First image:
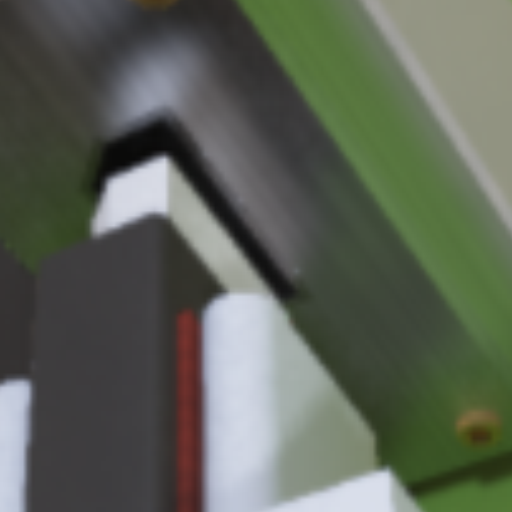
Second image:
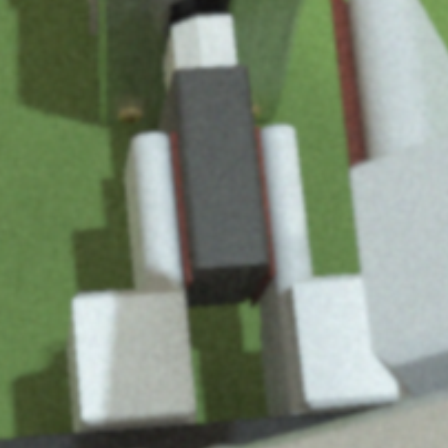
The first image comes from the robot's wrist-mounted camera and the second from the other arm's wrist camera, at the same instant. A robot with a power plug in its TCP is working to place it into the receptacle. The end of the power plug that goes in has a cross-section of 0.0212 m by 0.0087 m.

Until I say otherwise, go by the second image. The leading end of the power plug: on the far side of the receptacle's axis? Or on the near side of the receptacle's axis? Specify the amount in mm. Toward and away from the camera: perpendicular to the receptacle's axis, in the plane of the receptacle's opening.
Far side, 1 mm
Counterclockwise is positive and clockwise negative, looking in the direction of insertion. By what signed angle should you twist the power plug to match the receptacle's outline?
+2.7°
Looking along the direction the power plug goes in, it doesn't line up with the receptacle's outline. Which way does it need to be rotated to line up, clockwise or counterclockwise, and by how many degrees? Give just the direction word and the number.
counterclockwise 2.7
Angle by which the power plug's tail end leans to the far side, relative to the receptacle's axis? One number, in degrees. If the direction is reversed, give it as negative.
4.8
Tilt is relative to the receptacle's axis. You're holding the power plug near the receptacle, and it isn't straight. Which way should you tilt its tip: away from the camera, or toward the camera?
away
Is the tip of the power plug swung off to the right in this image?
No.
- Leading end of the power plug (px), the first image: (185, 257)
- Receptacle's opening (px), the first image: (187, 229)
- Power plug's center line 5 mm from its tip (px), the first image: (185, 300)
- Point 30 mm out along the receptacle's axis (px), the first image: (152, 499)
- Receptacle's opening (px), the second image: (197, 26)
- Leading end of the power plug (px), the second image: (194, 42)
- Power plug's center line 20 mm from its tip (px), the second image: (207, 162)
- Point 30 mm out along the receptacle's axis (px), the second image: (207, 202)
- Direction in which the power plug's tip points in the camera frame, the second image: [-0.09, -0.96, 0.26]
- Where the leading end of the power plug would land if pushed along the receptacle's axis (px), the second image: (194, 29)
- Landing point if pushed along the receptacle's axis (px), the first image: (187, 237)
